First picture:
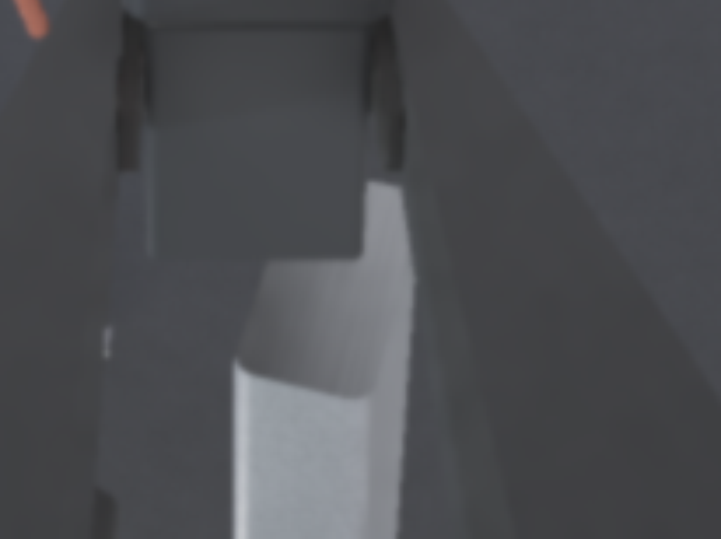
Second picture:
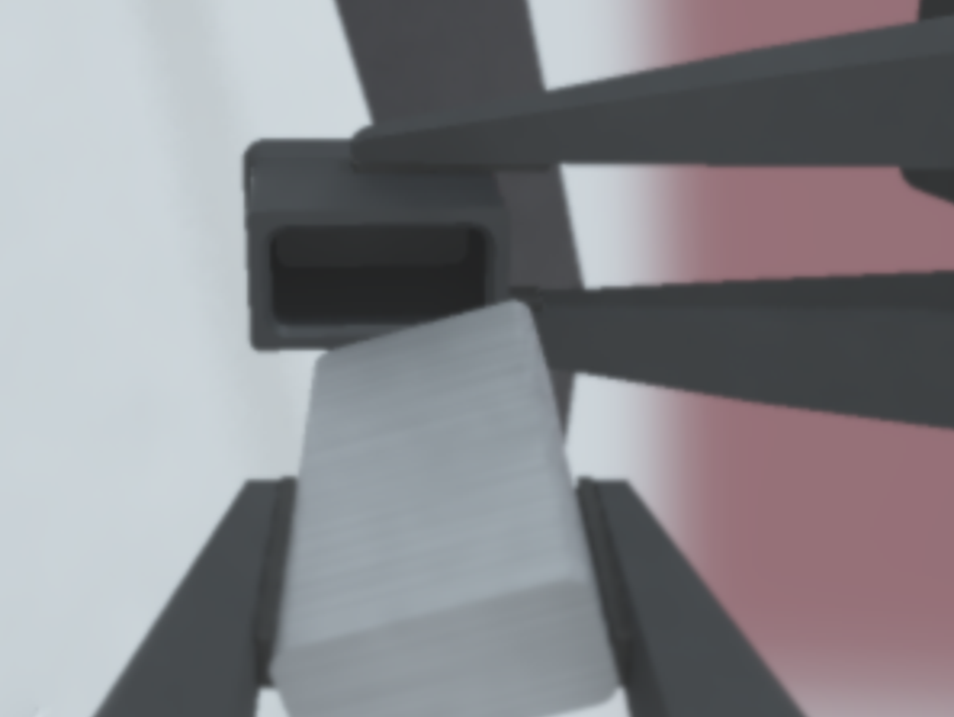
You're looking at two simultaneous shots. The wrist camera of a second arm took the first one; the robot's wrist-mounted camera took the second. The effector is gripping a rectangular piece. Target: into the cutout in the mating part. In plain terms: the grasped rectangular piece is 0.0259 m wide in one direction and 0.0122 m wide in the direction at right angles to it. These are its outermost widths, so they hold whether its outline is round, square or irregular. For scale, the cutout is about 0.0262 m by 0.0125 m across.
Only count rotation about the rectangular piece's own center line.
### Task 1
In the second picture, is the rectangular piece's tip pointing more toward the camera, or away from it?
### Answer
Away
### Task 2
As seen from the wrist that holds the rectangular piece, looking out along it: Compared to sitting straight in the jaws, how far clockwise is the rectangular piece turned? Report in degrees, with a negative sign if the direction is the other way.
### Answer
-16.9
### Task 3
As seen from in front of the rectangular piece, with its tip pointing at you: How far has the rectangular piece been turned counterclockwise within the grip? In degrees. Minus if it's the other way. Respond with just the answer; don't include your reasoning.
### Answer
-16.9
